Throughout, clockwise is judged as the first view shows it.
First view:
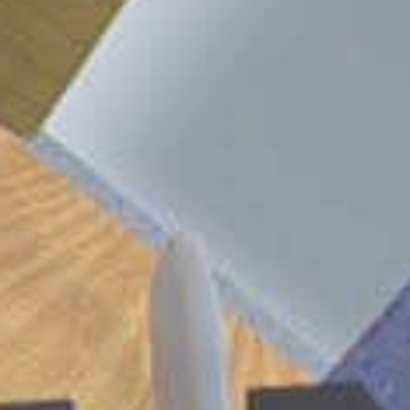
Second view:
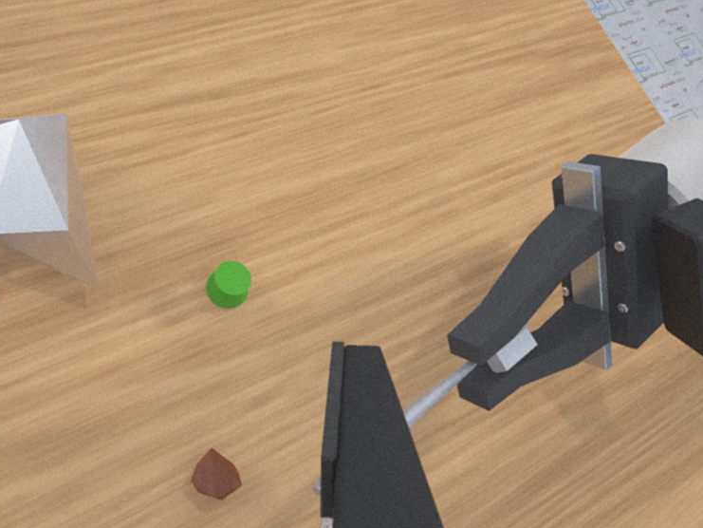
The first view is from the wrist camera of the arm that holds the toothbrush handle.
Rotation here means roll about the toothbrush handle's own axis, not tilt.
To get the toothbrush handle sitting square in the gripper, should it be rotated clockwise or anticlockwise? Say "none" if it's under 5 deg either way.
Anticlockwise

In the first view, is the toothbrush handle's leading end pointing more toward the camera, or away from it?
Away
